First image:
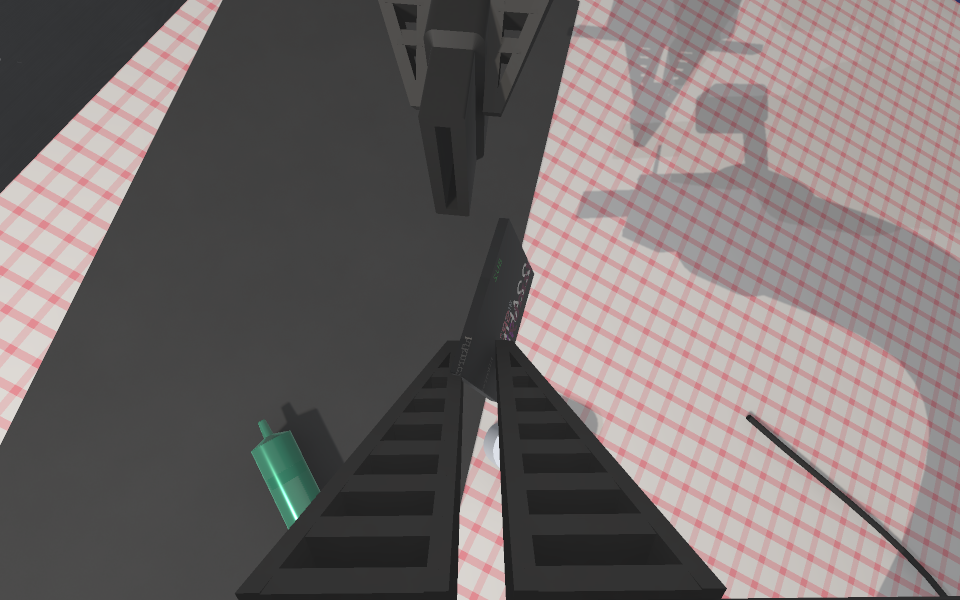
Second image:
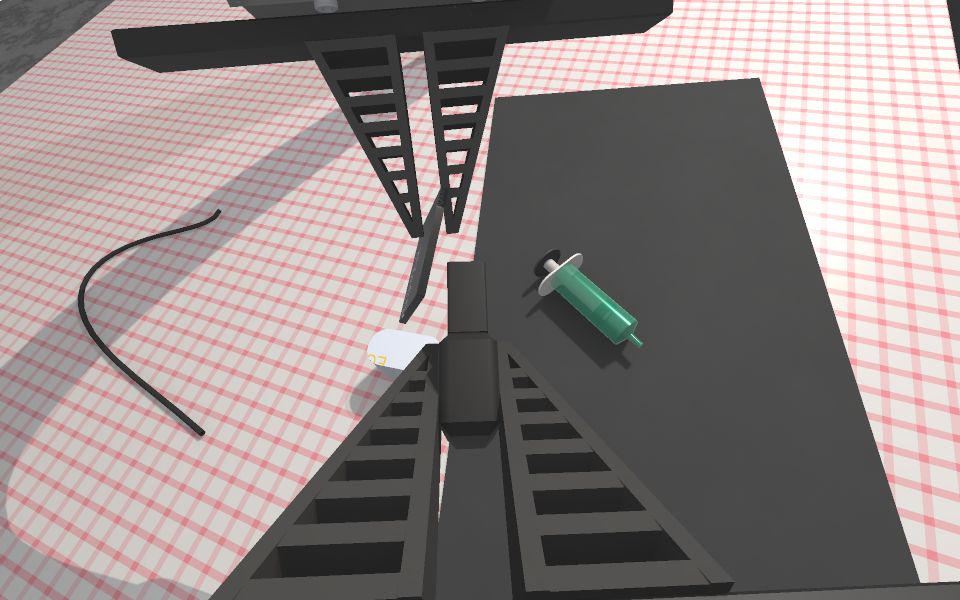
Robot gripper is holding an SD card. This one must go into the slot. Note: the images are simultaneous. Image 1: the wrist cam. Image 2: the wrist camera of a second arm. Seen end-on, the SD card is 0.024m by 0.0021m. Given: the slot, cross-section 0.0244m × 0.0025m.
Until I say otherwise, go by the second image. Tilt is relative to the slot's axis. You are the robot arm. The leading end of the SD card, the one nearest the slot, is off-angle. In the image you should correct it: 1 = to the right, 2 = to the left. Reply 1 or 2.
1
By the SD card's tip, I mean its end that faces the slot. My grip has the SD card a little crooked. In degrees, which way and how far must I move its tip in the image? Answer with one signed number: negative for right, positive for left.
-11°
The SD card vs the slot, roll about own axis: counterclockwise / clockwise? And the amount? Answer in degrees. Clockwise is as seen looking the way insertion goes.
Counterclockwise, 19 degrees
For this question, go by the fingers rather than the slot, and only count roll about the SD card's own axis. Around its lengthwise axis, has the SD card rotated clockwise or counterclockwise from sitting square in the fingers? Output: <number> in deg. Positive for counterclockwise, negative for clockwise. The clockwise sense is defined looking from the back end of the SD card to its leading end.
19
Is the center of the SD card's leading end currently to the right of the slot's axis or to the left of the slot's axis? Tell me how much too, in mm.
Left, 13.3 mm
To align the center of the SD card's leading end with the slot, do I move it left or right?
Right
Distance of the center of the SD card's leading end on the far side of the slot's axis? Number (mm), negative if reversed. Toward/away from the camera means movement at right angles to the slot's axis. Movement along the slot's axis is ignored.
20.7
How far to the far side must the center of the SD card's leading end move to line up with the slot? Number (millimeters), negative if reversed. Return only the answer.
-20.7
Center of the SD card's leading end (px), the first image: (518, 247)
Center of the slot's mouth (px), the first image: (447, 174)
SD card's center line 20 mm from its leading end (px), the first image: (493, 332)
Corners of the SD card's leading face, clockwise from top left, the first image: (499, 216), (509, 217), (534, 273), (526, 272)
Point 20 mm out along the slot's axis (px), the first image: (432, 275)
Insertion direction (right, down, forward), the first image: [0.10, -0.93, 0.34]
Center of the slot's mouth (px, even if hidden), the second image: (466, 292)
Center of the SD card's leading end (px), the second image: (410, 311)
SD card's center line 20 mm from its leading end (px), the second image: (425, 245)
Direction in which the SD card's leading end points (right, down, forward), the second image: [-0.15, 0.90, -0.40]
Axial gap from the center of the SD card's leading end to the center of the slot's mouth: 3.7 mm
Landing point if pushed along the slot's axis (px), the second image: (410, 324)
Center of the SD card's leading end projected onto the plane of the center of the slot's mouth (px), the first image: (520, 232)
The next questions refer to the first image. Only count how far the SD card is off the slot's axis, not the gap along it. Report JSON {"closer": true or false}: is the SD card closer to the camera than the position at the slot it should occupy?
{"closer": false}
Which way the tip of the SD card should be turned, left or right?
It should be turned to the left.
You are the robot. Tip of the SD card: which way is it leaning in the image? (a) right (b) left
a
